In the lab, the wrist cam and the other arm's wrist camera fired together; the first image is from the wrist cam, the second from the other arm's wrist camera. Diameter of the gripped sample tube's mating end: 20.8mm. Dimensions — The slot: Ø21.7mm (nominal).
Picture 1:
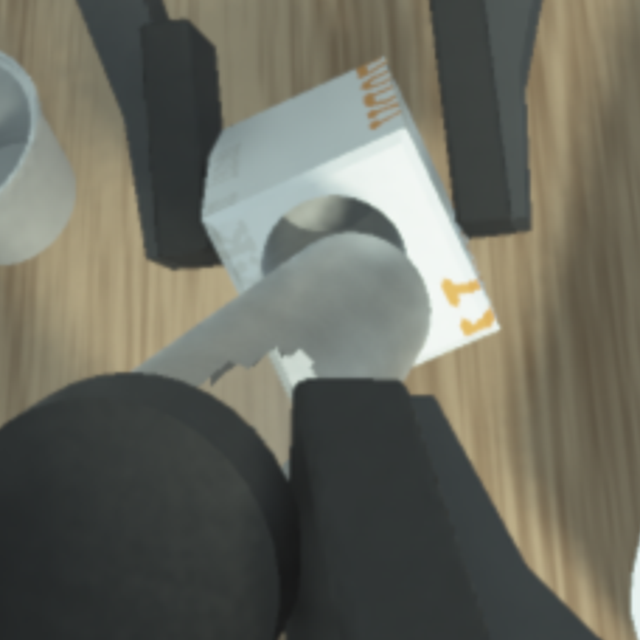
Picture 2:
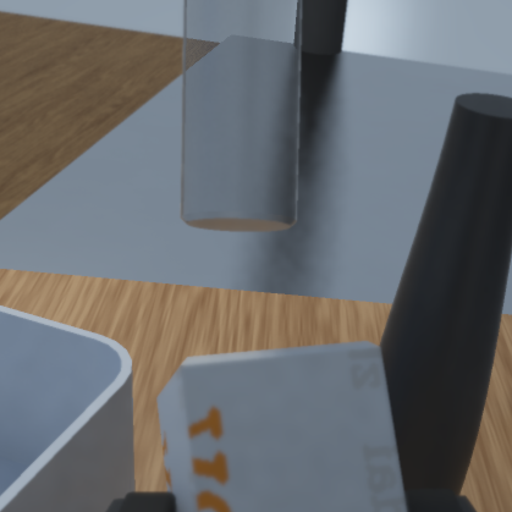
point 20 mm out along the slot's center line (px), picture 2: (254,254)
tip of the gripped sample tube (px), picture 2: (238,225)
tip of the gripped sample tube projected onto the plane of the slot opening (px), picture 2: (257,362)
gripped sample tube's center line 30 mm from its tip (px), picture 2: (242,54)
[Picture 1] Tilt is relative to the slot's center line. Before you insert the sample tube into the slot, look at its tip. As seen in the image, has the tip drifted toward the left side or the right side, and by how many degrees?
The right side, 10 degrees
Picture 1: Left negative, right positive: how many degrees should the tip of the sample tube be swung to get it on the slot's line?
-10°
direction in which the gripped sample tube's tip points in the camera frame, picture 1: [0.26, -0.02, 0.96]
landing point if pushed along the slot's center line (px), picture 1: (346,252)
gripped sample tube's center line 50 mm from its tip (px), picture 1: (285,383)
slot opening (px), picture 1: (334,266)
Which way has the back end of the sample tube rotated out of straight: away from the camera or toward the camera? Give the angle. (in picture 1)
Toward the camera, 12°
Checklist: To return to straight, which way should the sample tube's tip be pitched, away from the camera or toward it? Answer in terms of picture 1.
The tip should be pitched 12° toward the camera.
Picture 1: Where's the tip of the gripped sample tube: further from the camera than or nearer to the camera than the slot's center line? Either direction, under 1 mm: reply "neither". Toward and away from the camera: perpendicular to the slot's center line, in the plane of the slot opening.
nearer
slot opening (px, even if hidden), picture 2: (269,362)
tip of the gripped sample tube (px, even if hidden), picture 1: (354,309)
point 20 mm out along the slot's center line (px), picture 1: (339,311)
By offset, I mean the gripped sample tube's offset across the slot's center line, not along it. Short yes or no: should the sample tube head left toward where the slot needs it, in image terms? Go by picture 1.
Yes
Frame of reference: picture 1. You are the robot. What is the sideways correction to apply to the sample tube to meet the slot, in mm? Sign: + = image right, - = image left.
-2.0 mm
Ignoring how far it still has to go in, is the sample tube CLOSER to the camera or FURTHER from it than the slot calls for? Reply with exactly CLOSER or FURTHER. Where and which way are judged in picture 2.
CLOSER
